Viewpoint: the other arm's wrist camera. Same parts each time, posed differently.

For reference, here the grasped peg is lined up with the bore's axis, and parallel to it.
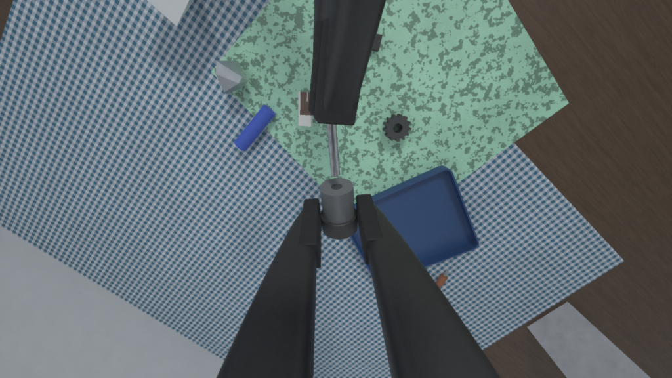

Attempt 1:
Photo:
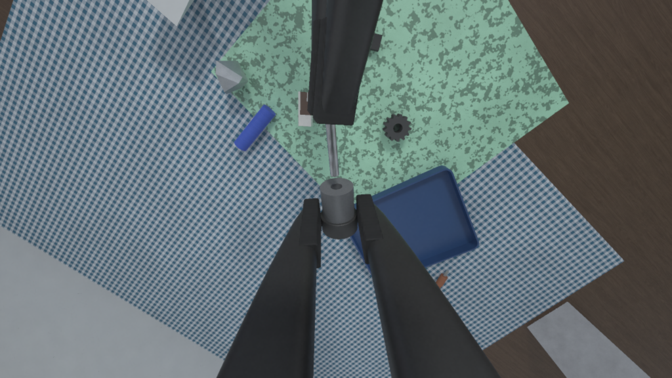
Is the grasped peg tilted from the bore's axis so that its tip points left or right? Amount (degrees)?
0°

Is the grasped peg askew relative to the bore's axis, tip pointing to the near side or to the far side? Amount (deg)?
0°
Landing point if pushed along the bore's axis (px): (335, 186)
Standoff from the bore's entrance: 7 mm

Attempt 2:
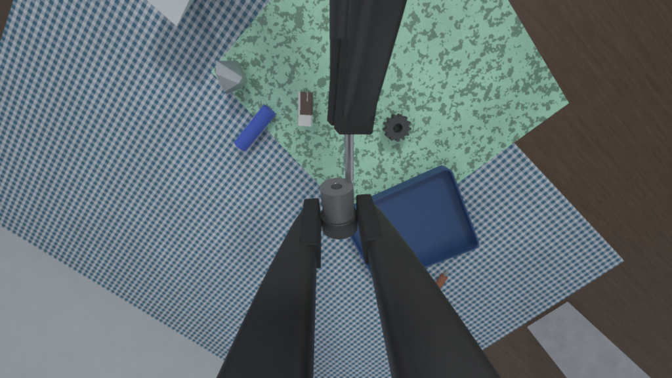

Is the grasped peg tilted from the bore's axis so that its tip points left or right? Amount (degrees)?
2° left

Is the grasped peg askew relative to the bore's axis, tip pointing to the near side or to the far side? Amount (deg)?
0°
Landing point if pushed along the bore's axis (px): (349, 180)
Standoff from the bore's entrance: 0 mm

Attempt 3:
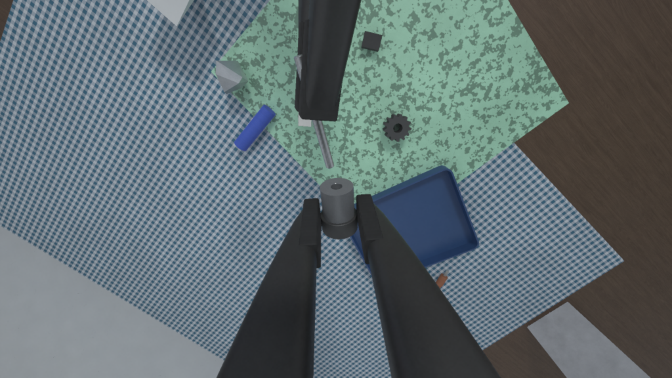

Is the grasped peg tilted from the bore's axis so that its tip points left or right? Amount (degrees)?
9° right

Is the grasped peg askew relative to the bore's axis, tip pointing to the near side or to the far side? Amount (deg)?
3° to the far side
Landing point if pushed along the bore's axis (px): (331, 178)
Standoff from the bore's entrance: 7 mm

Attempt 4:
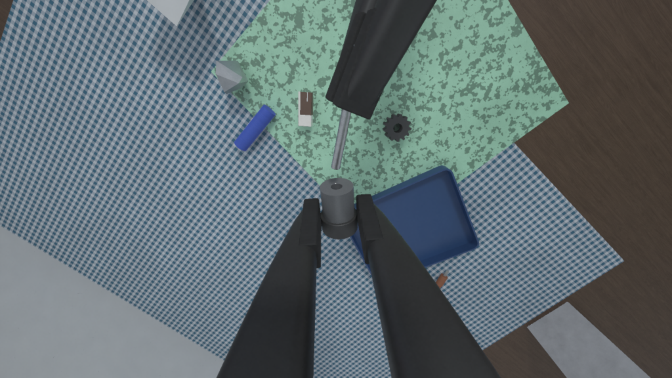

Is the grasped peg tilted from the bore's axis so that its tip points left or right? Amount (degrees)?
15° left

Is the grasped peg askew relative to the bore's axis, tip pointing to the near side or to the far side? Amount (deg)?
5° to the near side
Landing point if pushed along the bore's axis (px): (336, 186)
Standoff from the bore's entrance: 11 mm

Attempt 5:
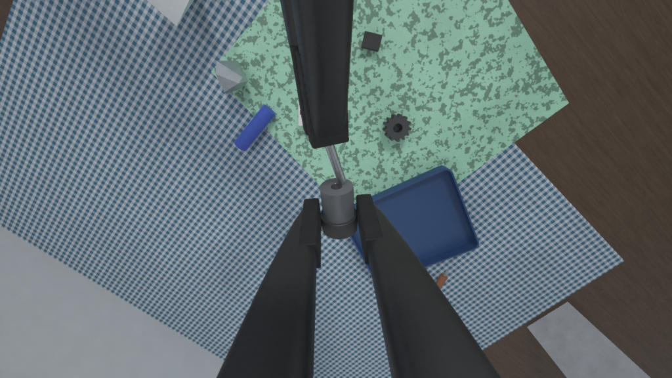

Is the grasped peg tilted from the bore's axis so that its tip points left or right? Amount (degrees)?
12° right

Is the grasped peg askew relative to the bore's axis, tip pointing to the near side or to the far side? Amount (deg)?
10° to the far side
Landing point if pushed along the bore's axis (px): (342, 183)
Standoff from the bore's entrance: 1 mm

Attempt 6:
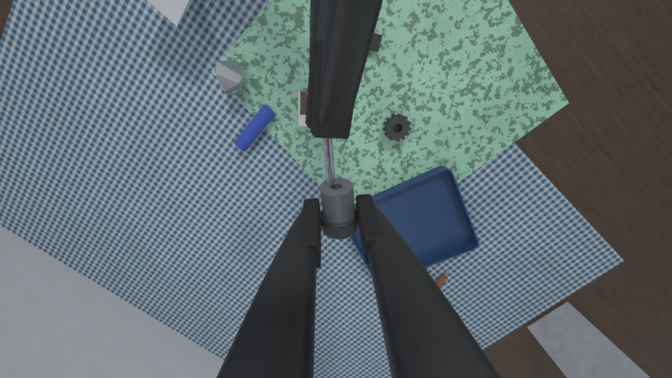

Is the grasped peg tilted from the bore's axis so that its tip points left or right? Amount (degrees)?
1° left

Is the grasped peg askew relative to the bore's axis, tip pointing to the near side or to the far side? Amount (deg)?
1° to the near side
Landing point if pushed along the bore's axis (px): (331, 184)
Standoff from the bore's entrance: 0 mm

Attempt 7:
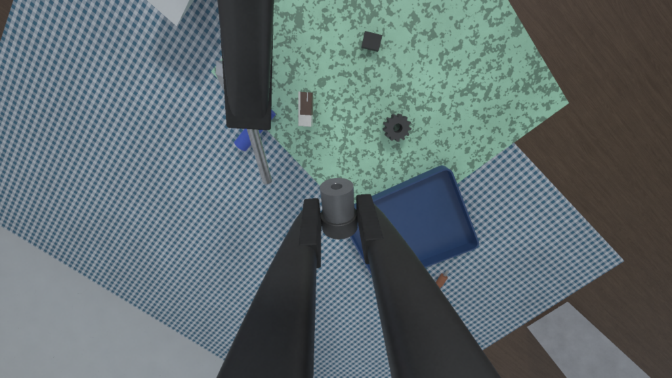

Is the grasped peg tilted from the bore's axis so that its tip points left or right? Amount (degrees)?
2° right

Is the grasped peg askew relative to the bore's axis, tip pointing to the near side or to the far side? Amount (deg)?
2° to the near side
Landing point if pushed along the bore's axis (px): (272, 199)
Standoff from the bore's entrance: 10 mm
